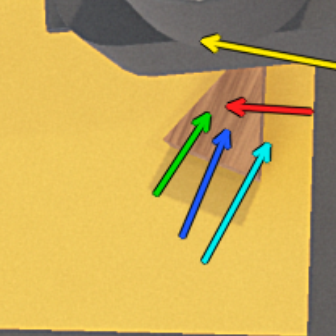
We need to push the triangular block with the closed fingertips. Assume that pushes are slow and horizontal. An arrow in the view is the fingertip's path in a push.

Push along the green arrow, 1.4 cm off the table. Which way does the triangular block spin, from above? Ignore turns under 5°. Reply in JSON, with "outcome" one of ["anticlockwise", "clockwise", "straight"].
{"outcome": "clockwise"}
